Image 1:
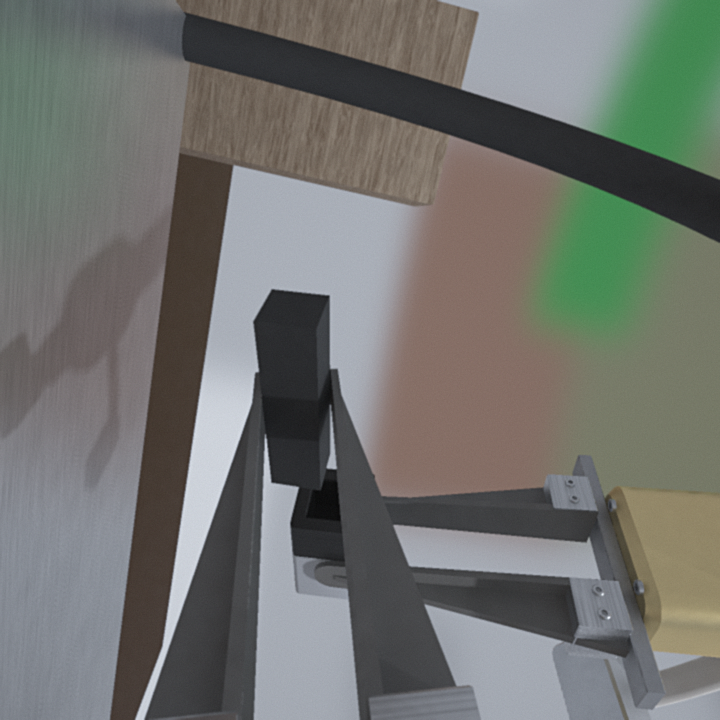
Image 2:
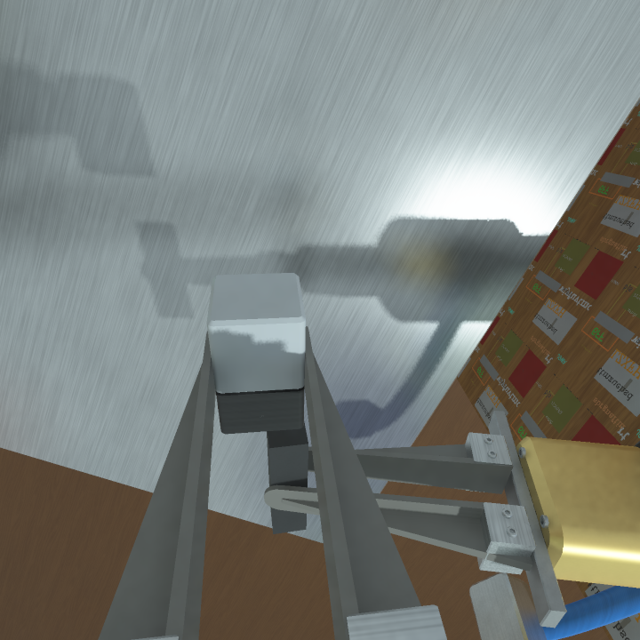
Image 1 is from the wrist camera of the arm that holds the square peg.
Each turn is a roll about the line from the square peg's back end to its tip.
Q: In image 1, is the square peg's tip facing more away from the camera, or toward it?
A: Away

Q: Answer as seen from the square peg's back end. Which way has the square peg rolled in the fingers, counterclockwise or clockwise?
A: Clockwise
